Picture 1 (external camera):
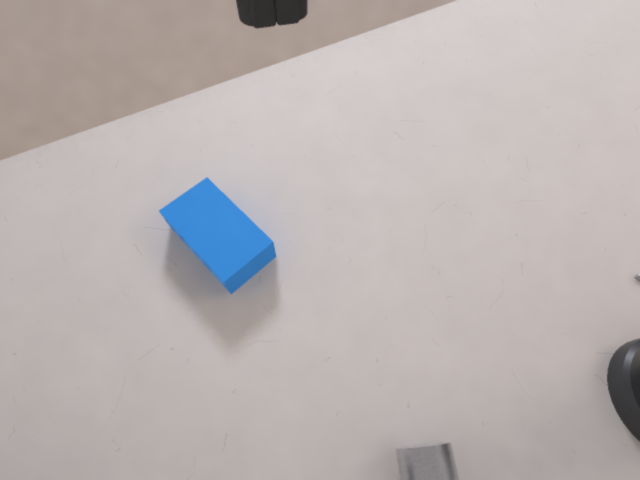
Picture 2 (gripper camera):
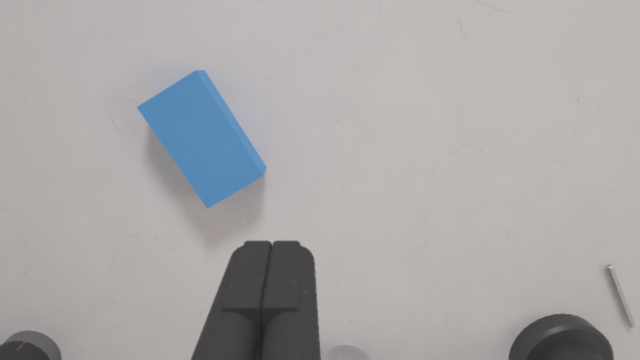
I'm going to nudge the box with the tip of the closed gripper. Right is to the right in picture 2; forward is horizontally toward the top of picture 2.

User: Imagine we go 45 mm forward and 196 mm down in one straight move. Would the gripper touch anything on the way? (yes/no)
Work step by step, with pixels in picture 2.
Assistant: Path of the gripper's tip: (272, 265) to (287, 97)
Height above the table: 210 mm to 14 mm
Nothing is in the way.
Answer: no
